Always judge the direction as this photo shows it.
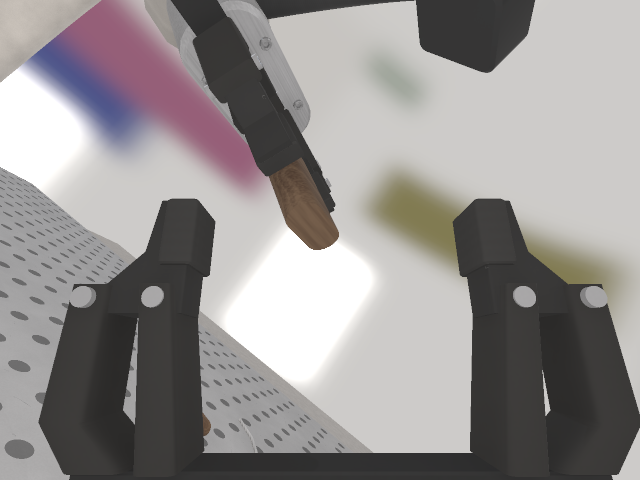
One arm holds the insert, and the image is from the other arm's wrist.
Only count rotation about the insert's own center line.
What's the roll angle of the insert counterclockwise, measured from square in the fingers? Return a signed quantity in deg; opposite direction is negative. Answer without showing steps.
3
